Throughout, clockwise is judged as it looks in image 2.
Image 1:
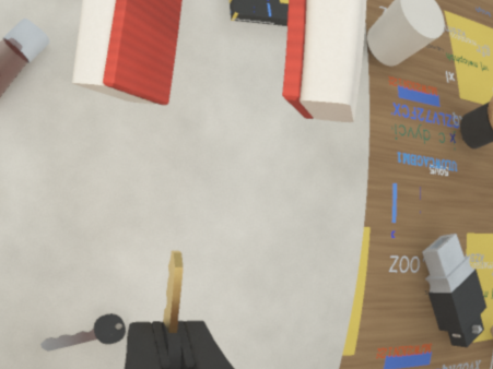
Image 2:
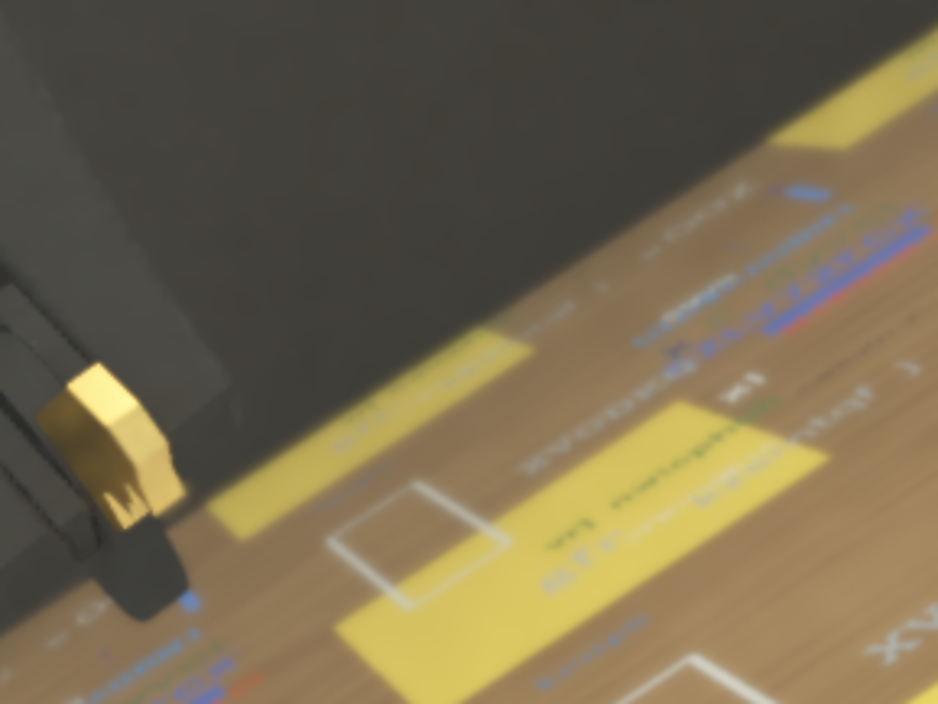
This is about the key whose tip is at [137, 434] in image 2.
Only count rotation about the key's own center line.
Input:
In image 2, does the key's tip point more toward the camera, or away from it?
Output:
toward
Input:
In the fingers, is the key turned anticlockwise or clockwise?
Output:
clockwise
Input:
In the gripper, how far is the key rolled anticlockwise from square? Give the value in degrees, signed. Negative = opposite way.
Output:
-3
